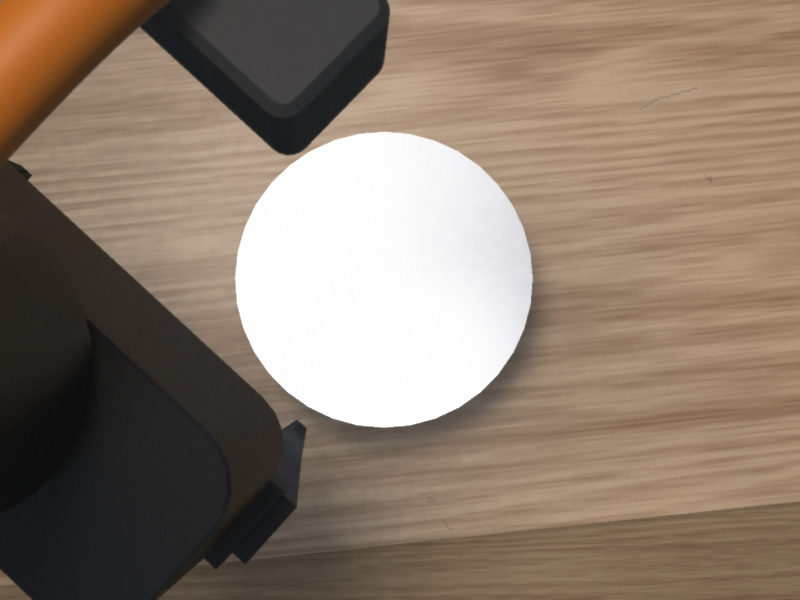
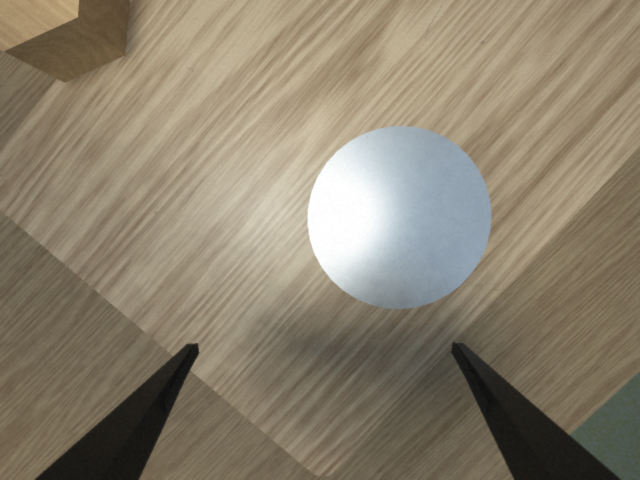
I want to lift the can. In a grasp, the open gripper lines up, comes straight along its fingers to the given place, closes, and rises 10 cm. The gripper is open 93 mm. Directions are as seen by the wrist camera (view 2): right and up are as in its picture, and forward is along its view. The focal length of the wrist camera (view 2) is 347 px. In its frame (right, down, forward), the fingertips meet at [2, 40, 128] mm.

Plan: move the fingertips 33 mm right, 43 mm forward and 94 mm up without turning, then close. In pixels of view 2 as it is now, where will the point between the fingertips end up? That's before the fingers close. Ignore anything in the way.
[390, 128]

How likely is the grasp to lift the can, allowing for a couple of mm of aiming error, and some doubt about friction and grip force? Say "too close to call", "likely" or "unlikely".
unlikely
